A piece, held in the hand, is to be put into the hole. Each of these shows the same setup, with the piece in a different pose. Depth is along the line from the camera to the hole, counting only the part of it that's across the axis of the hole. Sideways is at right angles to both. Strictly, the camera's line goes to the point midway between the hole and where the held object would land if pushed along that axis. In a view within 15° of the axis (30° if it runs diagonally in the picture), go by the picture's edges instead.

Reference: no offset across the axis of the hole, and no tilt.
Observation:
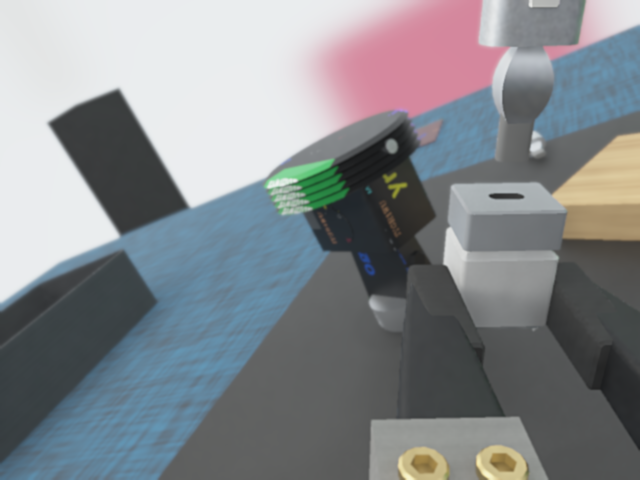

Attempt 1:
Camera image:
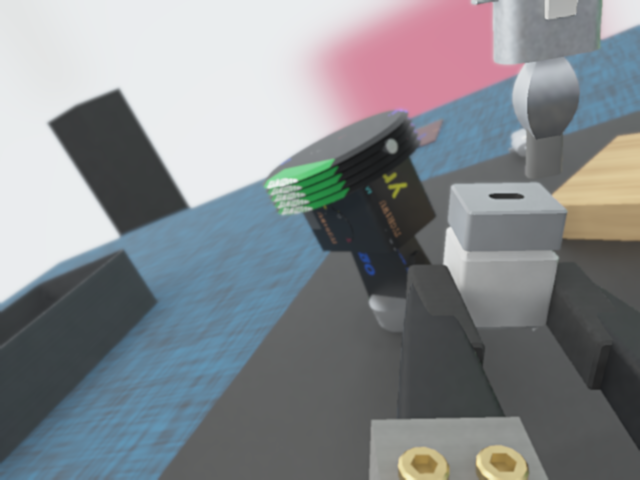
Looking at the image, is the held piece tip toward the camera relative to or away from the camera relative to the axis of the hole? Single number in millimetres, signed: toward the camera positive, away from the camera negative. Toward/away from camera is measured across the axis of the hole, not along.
4.0
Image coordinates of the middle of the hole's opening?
[506, 196]
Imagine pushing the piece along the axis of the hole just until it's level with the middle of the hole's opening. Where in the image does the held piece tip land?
[537, 208]

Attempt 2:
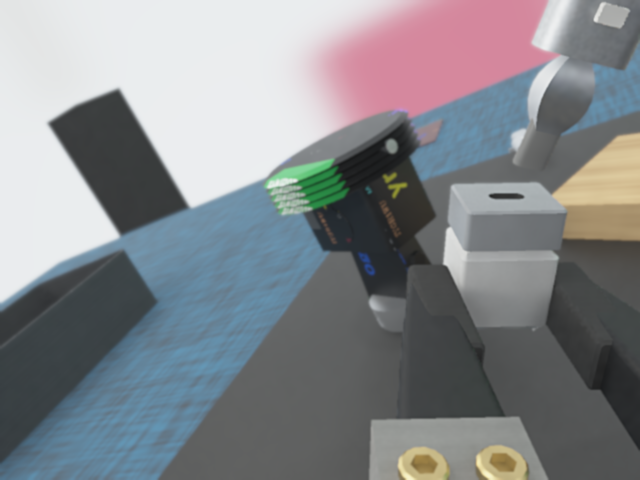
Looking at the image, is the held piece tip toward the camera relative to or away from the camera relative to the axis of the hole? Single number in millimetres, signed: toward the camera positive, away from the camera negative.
-1.2
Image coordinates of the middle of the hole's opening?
[506, 196]
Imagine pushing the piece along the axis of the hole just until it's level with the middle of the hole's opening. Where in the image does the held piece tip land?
[523, 195]

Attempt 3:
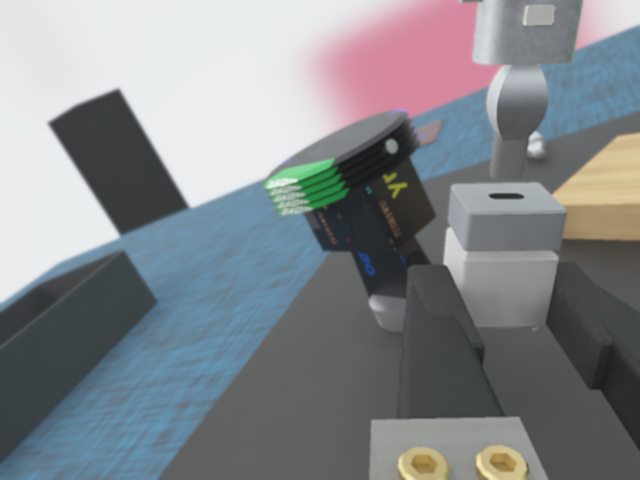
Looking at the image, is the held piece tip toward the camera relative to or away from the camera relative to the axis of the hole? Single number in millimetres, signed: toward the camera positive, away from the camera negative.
2.0
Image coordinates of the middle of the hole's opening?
[506, 196]
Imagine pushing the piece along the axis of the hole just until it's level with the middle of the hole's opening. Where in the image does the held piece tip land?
[503, 200]

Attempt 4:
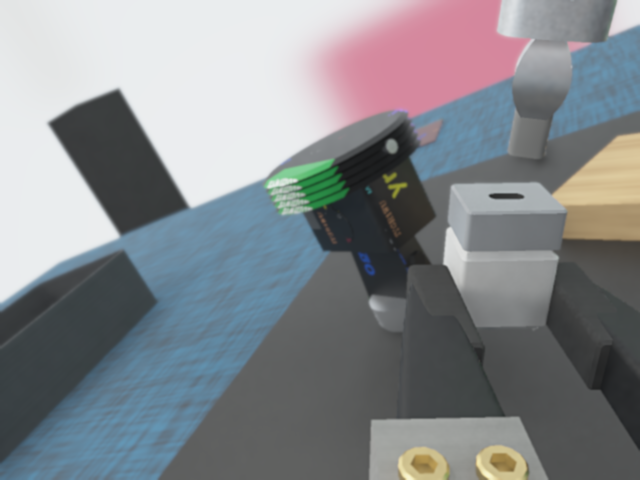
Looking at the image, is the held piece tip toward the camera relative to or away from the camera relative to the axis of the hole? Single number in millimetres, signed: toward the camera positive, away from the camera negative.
3.2
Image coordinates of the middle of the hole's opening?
[506, 196]
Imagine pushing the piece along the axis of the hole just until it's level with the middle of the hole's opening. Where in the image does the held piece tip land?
[517, 204]

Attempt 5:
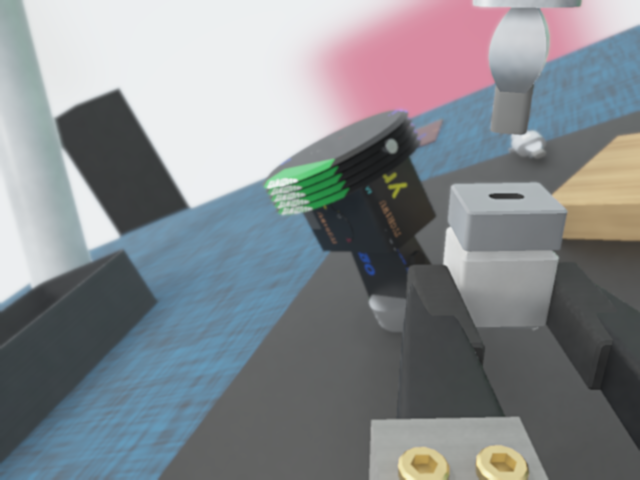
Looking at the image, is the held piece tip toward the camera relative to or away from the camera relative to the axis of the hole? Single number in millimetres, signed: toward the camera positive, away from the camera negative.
3.6
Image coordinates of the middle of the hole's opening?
[506, 196]
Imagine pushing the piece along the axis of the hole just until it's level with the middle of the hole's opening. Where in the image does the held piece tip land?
[498, 203]

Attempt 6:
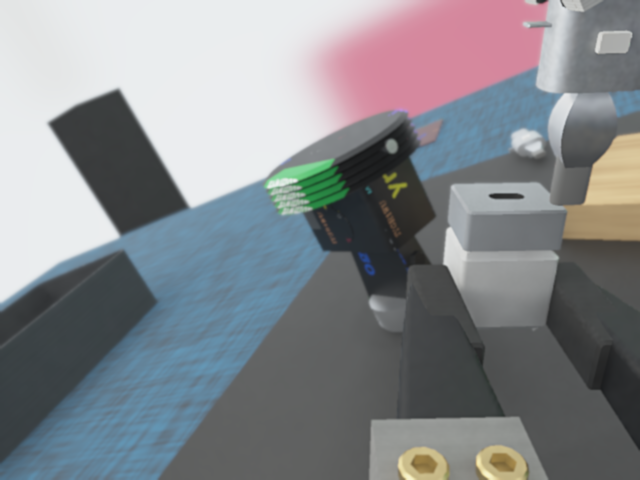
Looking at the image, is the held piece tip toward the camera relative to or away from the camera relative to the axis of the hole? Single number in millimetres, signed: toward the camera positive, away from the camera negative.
4.1
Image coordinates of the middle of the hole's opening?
[506, 196]
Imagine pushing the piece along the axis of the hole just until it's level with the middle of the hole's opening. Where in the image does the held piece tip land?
[564, 212]

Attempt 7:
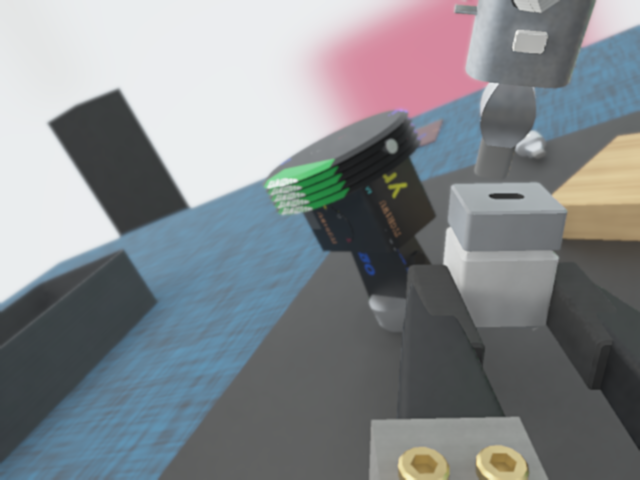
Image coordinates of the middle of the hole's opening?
[506, 196]
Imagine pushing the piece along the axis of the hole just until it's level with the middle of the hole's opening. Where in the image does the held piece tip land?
[488, 196]
